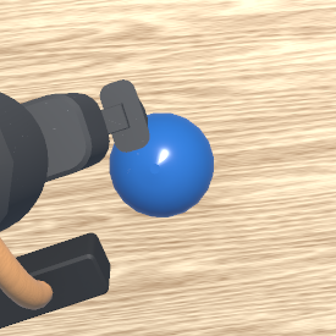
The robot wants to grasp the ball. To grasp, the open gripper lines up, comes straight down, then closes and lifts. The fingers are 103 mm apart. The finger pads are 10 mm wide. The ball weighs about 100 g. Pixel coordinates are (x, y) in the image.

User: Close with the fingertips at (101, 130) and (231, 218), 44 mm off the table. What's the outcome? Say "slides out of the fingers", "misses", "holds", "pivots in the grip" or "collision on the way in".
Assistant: holds
